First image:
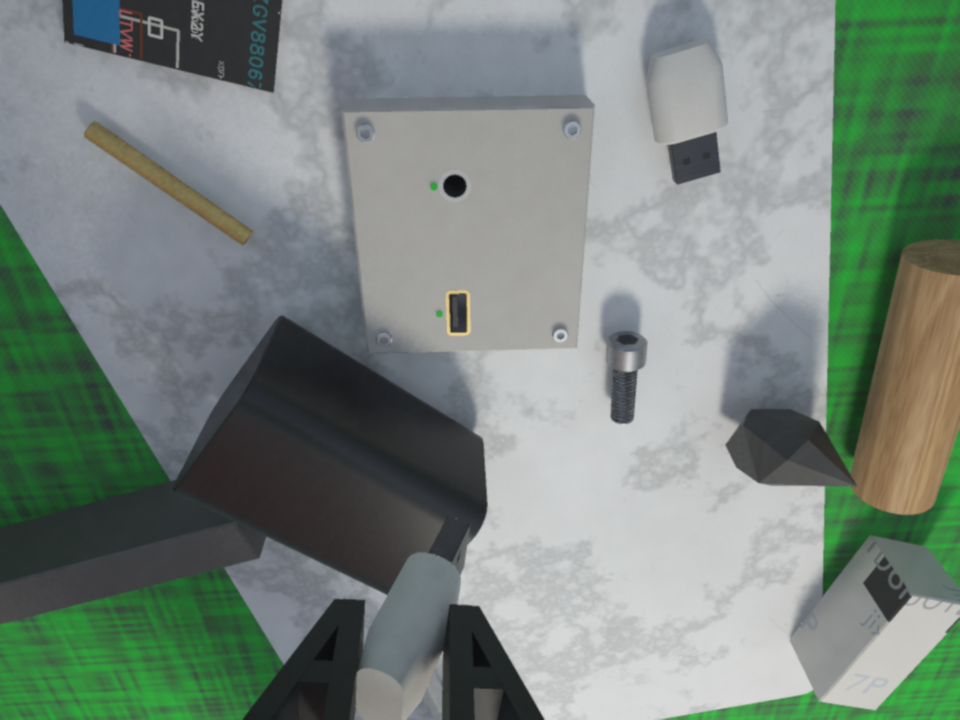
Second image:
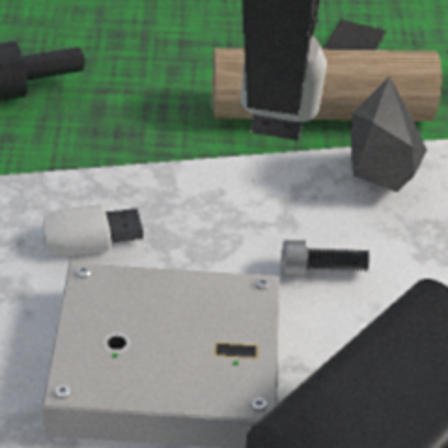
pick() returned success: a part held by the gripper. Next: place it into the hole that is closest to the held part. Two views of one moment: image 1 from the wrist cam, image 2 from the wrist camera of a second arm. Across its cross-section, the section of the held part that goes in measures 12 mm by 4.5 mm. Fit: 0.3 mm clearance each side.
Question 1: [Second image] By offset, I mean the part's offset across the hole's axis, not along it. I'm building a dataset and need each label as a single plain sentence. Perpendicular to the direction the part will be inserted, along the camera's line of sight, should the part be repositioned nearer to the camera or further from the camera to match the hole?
It should be repositioned further from the camera.
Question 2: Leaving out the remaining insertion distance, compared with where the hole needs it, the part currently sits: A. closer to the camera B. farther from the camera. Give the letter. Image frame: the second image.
A
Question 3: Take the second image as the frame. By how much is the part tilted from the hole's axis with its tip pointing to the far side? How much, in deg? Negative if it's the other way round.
20
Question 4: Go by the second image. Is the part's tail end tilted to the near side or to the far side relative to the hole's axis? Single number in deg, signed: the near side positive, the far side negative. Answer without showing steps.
20
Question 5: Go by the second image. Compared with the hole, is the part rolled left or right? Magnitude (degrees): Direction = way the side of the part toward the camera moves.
7° left
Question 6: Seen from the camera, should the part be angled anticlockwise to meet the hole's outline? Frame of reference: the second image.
Yes
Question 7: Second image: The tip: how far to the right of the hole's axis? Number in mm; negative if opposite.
5.3
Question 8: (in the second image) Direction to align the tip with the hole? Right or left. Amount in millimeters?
5.3 mm left
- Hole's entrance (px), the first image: (458, 313)
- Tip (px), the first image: (456, 541)
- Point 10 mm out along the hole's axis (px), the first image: (458, 330)
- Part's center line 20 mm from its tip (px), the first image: (414, 627)
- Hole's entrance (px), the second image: (236, 350)
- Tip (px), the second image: (276, 130)
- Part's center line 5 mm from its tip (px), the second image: (277, 118)
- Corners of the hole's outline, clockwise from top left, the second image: (216, 343), (257, 345), (256, 358), (215, 355)
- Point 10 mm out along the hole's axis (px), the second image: (238, 328)
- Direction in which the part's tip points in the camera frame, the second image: [-0.01, 0.33, 0.94]
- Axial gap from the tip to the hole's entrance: 82.9 mm
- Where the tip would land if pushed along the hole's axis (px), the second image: (253, 354)
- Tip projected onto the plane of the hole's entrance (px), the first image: (454, 329)
